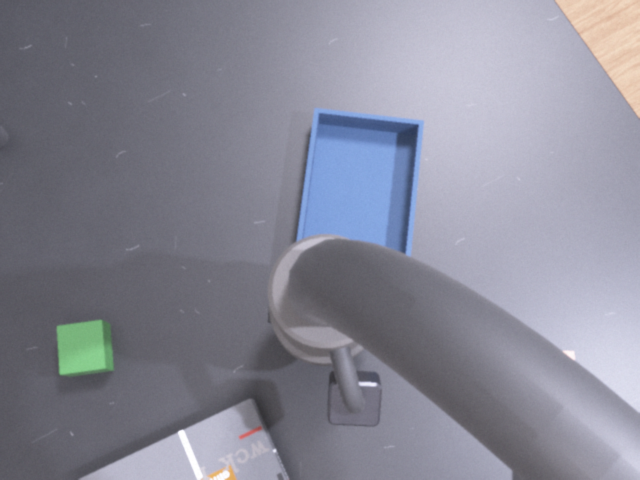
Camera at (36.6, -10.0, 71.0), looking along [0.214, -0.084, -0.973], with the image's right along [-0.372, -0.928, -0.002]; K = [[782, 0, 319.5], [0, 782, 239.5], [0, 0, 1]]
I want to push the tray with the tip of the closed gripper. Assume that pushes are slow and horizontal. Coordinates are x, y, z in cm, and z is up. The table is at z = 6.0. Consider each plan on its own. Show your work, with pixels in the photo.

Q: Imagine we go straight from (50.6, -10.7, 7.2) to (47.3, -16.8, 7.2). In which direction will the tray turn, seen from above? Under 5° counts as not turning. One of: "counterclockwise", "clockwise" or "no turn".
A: Center of mass: (358, 202)
Path: (266, 261) to (349, 271)
Looking along the push, its line passes 6.1 cm right of the center of mass.
Pushing on the right turns it counterclockwise.
Answer: counterclockwise

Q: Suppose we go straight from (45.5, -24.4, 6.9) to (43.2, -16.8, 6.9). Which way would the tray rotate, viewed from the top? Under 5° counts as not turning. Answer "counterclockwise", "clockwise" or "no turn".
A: Center of mass: (358, 202)
Path: (441, 257) to (368, 317)
Looking along the push, its line passes 8.1 cm left of the center of mass.
Pushing on the left turns it clockwise.
Answer: clockwise
